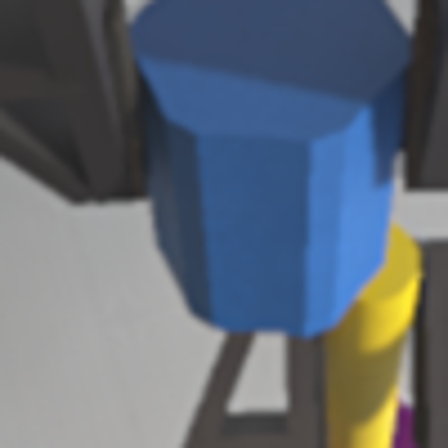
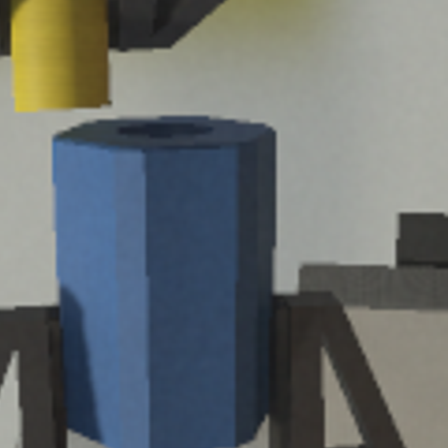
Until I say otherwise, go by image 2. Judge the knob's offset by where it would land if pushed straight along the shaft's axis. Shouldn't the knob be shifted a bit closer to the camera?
Yes

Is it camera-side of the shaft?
No.

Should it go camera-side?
Yes.

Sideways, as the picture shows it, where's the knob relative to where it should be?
Too far right

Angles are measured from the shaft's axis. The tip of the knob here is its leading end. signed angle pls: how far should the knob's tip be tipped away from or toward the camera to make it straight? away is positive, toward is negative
+5.8°

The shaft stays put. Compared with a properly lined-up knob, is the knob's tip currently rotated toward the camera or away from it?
The tip is rotated 5.8° toward the camera.
